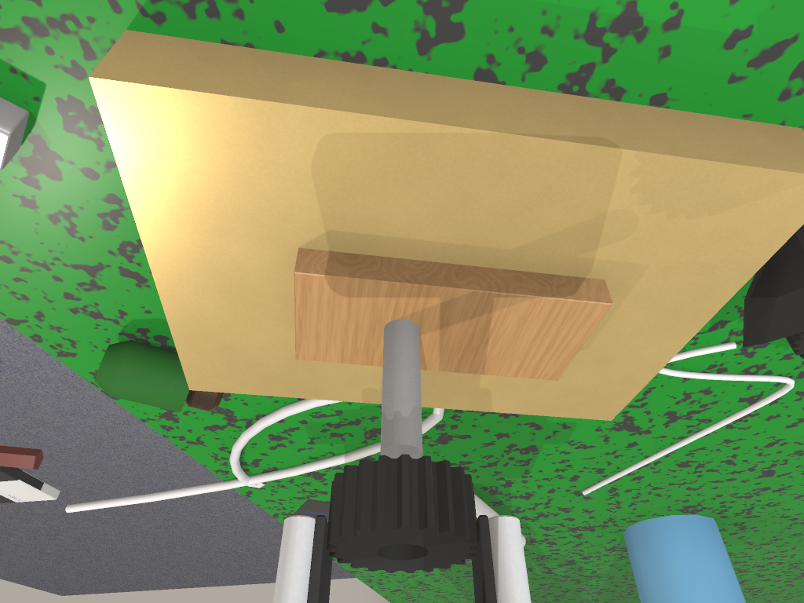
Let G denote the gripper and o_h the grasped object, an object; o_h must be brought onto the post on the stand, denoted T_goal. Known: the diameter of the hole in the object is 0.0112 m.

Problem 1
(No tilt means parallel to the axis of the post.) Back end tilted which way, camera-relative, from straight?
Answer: Toward the camera.
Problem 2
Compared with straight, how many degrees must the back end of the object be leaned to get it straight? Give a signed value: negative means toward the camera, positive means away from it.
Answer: +2°
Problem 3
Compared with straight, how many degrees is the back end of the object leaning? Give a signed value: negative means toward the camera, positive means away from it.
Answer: -2°
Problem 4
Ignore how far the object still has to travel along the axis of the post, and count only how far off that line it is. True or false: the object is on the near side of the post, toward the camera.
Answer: True
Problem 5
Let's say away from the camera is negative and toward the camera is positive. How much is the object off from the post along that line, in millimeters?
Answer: +9.7 mm
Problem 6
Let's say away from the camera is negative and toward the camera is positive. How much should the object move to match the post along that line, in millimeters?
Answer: -9.7 mm
